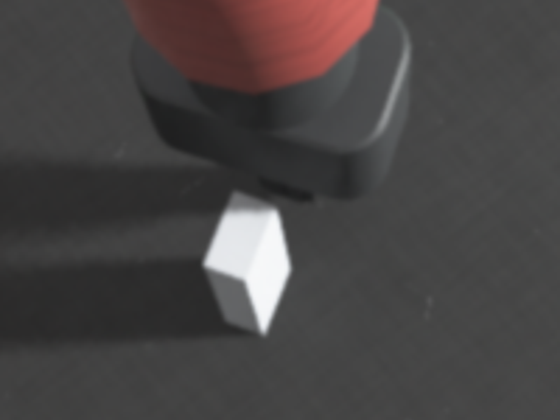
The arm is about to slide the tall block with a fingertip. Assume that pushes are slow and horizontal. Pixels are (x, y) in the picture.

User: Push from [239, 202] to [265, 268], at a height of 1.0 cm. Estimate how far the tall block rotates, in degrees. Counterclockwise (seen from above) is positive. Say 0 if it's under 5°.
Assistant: -29
